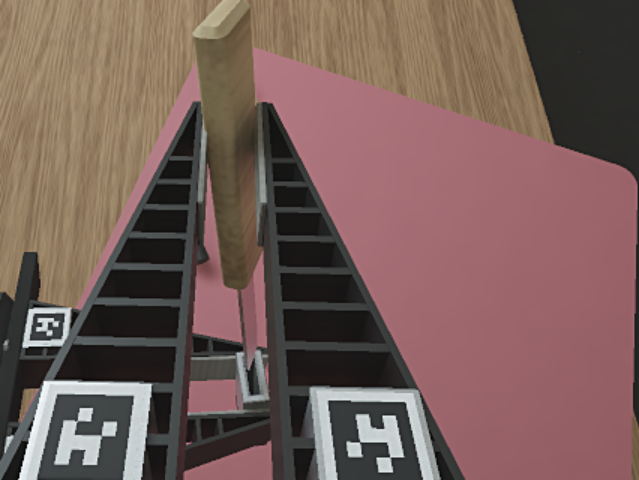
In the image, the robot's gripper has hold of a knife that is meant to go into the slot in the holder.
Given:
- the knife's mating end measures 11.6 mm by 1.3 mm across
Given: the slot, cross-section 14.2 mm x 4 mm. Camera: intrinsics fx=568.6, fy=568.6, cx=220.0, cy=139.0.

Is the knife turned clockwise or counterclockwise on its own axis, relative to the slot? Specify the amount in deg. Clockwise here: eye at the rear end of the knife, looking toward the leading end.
Clockwise, 27°
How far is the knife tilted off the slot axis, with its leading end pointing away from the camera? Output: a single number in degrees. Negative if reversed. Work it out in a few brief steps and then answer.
If it were straight, the knife would be seen about 31° from end-on
It's seen about 34° from end-on
Its rear end leans 34 - 31 = 3° away from the camera, so its leading end points toward the camera
Answer: -3
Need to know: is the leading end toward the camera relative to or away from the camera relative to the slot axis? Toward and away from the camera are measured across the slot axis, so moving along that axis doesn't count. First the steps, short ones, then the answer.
Leading end at (252, 359), slot at (252, 375)
Gap along the axis ≈ 7.9 mm
Pushed straight in, it lands at (251, 371)
Its miss has a component of 4.0 px away from the camera
Scale that way ≈ 2.5 px/mm
Offset = 4.0 / 2.5 = 1.6 mm
Answer: Away
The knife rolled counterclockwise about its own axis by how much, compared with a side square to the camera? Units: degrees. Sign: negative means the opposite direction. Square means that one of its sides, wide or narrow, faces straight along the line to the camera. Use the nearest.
-22
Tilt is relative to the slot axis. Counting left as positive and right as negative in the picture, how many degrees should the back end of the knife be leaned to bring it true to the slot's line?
-4°
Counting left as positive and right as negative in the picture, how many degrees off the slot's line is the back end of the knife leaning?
4°
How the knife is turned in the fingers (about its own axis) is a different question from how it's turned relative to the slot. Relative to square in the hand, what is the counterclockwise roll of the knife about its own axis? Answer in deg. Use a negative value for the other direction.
-19
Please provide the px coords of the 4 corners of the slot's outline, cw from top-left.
(244, 358), (254, 357), (260, 392), (250, 393)
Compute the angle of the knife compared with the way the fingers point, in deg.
96°
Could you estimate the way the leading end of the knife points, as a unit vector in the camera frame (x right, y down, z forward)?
[0.08, 0.82, 0.57]
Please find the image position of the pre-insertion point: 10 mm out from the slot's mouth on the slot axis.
(252, 360)
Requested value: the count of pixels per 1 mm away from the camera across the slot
2.5
